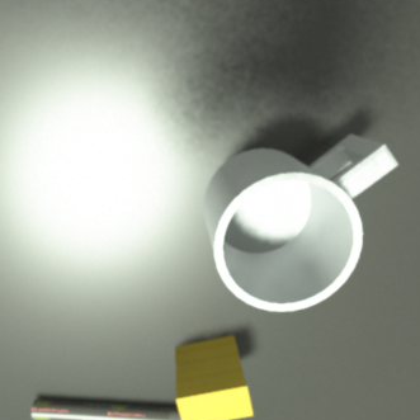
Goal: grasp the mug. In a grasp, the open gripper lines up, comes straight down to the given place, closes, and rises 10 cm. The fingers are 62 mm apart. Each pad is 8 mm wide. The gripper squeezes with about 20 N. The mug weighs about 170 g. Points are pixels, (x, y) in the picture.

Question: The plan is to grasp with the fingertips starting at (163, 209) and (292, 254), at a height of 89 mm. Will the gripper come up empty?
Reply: Yes.
